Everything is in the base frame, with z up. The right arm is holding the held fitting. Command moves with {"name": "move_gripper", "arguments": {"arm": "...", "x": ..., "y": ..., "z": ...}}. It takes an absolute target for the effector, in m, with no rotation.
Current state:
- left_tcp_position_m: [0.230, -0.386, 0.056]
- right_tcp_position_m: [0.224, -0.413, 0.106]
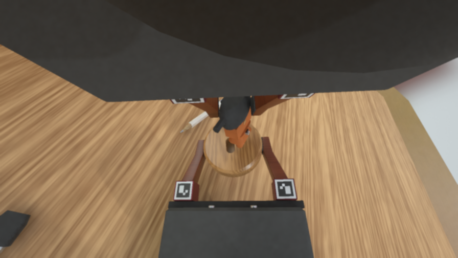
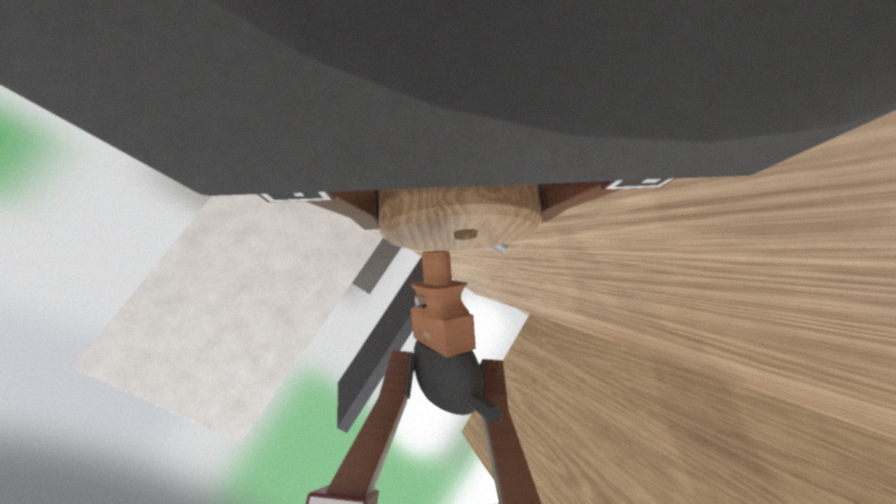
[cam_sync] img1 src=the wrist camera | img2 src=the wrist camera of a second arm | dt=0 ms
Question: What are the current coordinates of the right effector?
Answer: [0.224, -0.413, 0.106]
